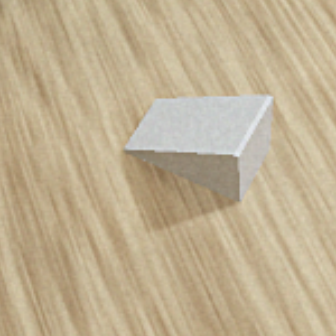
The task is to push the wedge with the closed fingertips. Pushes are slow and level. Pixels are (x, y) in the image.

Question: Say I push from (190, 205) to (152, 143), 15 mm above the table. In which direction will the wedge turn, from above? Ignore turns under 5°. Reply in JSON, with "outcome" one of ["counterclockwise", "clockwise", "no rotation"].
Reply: {"outcome": "clockwise"}
